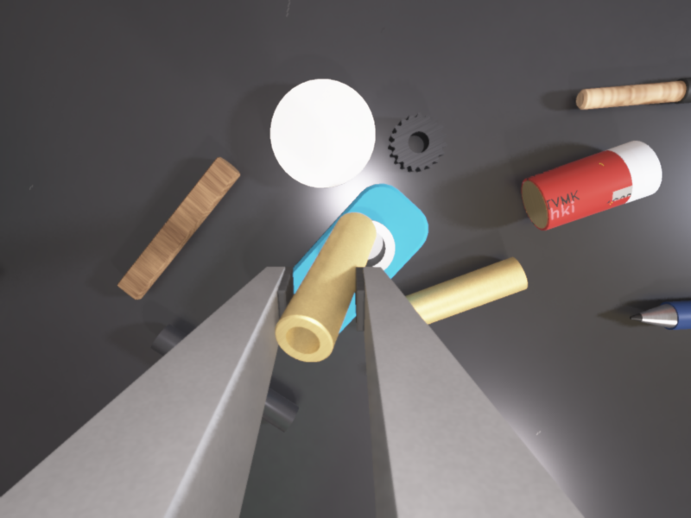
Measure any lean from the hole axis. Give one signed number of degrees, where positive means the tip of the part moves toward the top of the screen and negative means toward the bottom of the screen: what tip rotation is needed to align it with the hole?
-22
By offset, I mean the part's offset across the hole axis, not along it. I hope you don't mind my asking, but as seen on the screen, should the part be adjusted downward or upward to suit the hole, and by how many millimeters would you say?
Downward, 9 mm
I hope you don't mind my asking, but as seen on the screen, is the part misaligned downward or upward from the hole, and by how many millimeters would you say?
Upward, 9 mm
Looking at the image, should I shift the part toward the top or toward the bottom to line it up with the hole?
Shift it toward the bottom of the image.
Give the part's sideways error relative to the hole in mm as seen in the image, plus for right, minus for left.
-5 mm
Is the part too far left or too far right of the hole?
left
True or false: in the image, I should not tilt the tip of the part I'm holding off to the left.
False
